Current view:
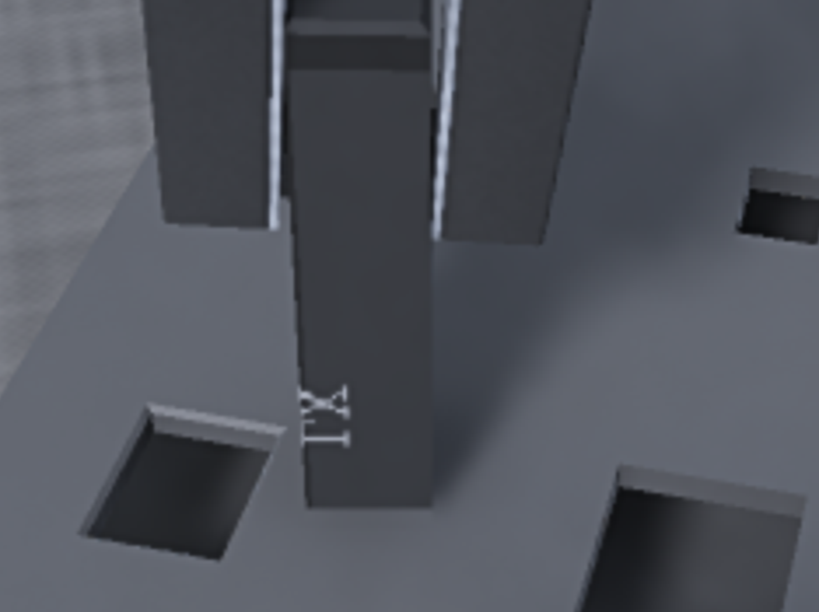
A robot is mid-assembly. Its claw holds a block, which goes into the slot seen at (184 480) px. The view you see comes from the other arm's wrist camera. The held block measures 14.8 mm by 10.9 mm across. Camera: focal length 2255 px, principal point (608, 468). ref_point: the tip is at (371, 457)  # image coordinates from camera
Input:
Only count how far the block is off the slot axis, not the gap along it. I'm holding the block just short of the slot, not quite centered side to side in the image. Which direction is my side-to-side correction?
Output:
Leftward.

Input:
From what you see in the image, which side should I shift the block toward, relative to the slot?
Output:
The left

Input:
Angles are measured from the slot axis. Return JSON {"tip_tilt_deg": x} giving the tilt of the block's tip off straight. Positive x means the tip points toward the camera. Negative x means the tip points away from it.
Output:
{"tip_tilt_deg": 2}

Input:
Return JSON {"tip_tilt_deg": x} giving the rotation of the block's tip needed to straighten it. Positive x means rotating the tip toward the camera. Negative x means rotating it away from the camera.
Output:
{"tip_tilt_deg": -2}

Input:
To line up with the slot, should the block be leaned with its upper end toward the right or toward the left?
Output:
Its upper end should be leaned toward the left.

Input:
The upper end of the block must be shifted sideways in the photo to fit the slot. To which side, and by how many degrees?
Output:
Left, 2°

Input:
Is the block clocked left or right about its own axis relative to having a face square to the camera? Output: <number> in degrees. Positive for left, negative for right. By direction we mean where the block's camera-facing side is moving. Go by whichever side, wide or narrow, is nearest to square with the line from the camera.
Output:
2

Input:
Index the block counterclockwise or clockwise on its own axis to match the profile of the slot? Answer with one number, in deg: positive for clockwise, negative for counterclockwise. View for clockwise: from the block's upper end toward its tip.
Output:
15

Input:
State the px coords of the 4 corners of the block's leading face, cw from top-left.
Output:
(321, 408), (424, 409), (423, 508), (315, 508)

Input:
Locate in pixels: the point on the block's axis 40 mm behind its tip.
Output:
(361, 77)

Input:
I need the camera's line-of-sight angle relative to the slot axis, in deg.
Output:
46°

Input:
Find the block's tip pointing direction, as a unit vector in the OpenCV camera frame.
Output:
[-0.05, 0.74, 0.67]

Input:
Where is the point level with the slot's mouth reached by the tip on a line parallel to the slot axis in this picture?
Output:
(371, 461)
